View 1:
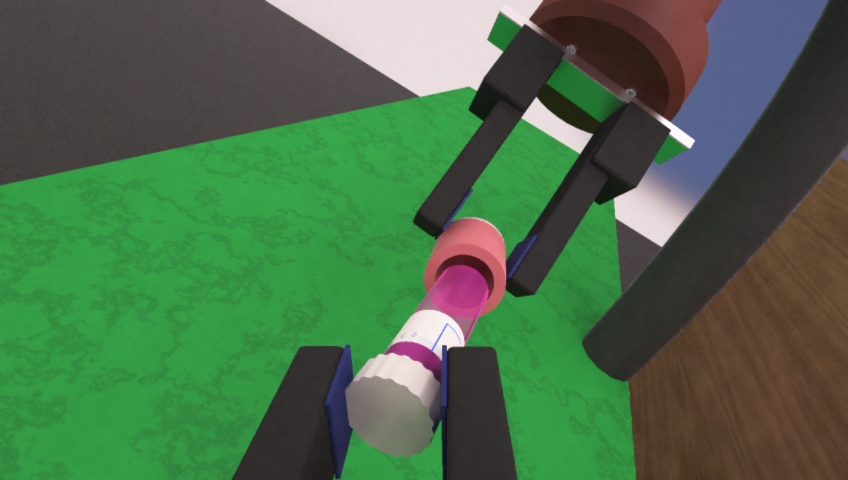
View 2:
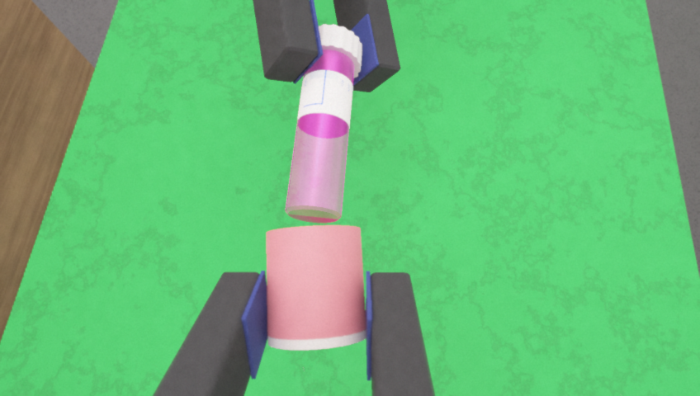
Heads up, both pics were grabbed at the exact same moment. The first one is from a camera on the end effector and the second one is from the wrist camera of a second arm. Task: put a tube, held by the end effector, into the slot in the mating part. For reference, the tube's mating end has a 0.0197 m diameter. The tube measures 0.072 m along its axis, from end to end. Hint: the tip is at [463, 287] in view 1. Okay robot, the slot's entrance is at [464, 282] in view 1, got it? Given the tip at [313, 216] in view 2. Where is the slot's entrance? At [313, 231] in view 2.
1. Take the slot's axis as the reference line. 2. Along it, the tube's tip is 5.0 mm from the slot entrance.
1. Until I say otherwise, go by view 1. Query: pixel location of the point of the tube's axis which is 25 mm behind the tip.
[444, 320]
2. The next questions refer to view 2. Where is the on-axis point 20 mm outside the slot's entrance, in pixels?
[311, 174]
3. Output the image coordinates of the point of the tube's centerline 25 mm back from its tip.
[320, 151]
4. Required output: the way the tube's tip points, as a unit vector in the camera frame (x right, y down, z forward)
[-0.08, 0.95, -0.31]
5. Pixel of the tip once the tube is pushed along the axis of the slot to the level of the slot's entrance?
[313, 231]
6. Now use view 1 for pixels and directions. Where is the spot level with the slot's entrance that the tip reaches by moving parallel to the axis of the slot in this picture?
[464, 281]
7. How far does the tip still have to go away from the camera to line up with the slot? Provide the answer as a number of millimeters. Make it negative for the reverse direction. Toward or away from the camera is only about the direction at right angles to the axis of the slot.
0.2
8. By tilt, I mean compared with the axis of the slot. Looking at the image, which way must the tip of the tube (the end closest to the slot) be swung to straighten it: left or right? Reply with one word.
left
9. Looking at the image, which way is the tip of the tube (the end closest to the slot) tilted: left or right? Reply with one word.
right
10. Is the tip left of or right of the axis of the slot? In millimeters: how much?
Right, 0.2 mm
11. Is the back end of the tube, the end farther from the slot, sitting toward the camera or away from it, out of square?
Away from it
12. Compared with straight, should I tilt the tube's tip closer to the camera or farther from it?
Farther from the camera.
